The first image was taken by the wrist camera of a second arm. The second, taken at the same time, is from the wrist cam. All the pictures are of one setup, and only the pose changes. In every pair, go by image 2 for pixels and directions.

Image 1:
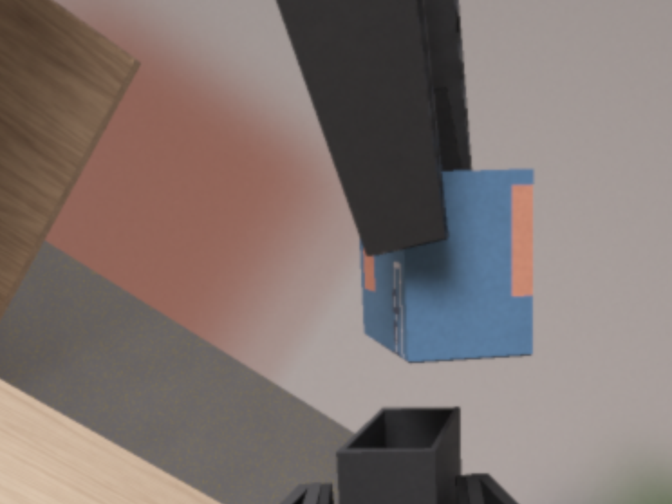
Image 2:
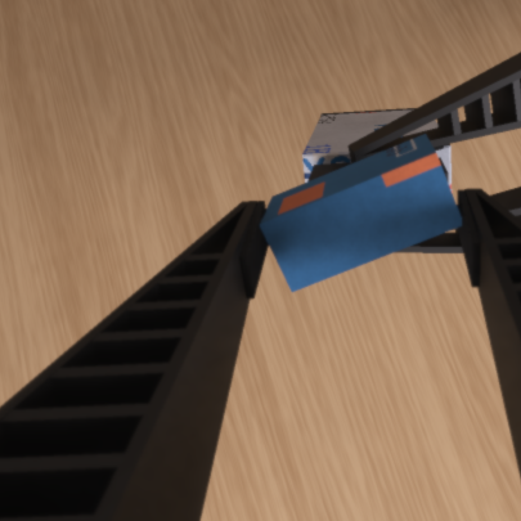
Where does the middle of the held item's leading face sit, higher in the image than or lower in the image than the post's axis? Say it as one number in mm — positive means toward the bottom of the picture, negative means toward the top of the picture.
-5
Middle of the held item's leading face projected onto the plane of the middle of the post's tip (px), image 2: (361, 184)
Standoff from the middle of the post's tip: 12 mm

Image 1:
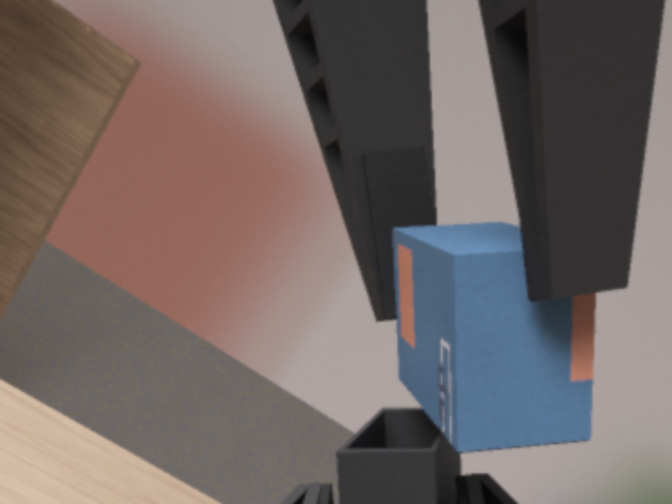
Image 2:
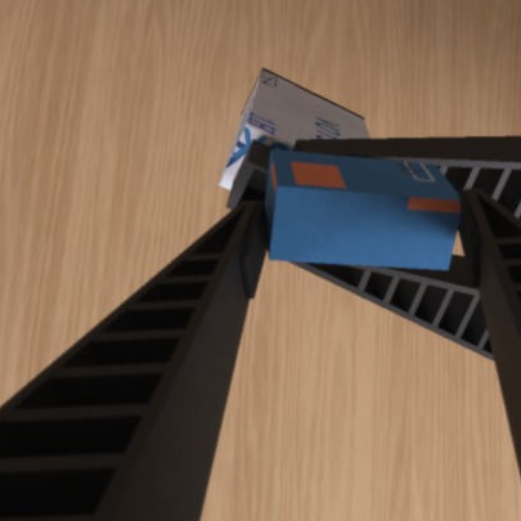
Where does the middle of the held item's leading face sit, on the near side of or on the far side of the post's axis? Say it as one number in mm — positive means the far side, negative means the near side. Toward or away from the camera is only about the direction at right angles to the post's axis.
-7
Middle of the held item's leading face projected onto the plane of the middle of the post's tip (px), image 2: (348, 184)
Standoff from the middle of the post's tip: 4 mm

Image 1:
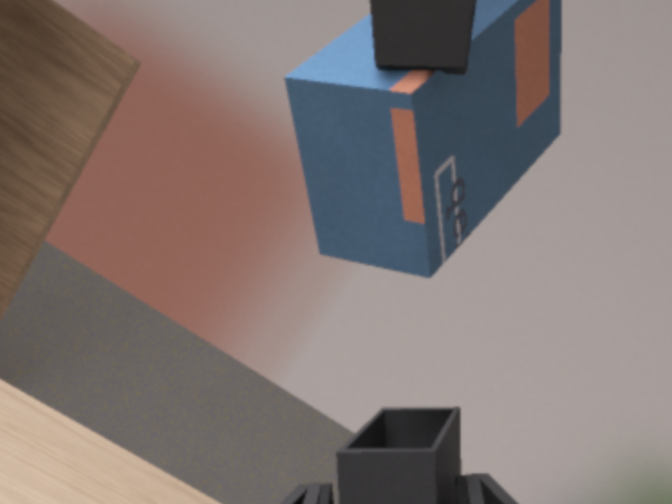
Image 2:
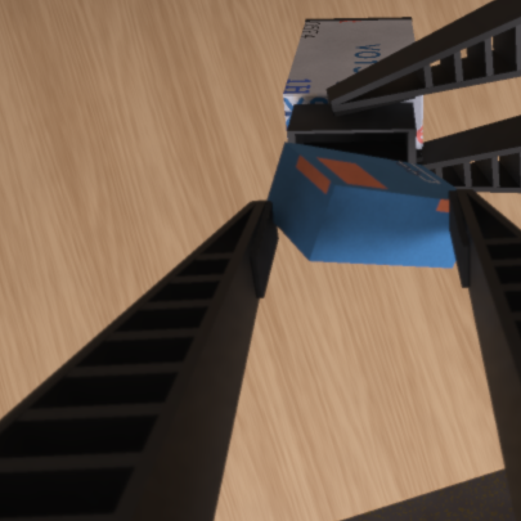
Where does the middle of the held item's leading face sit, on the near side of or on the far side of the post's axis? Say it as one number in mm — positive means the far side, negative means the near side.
-7
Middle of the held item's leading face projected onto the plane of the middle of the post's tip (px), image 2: (350, 129)
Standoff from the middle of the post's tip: 33 mm
